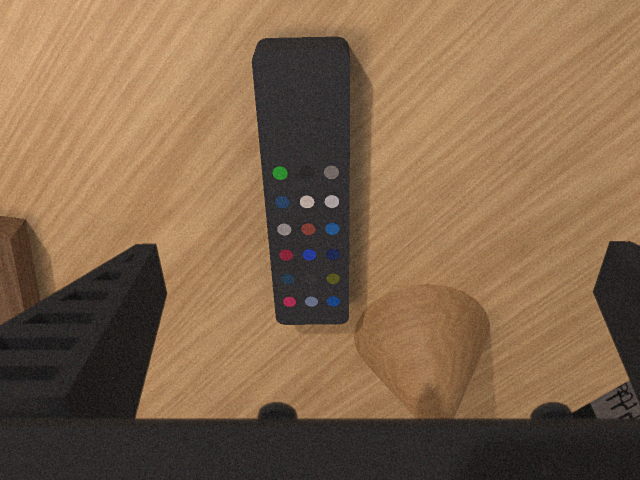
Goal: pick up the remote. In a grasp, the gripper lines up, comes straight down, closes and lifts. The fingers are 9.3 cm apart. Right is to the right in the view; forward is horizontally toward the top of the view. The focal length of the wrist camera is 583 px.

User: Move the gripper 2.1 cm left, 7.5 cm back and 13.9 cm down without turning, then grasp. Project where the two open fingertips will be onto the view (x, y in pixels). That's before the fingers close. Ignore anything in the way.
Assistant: (210, 212) and (403, 211)

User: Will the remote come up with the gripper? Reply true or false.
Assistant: false

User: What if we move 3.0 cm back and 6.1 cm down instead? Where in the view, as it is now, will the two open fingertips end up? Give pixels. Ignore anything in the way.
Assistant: (220, 225) and (503, 224)

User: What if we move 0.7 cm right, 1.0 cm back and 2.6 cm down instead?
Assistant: (219, 236) and (581, 234)
